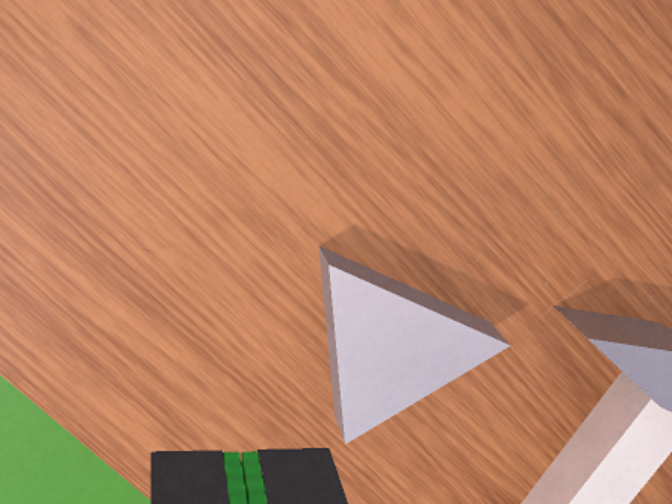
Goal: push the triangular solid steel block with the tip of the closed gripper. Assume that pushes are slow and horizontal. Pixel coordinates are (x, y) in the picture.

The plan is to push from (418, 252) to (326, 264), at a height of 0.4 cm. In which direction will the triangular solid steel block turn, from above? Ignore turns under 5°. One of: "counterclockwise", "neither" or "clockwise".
counterclockwise
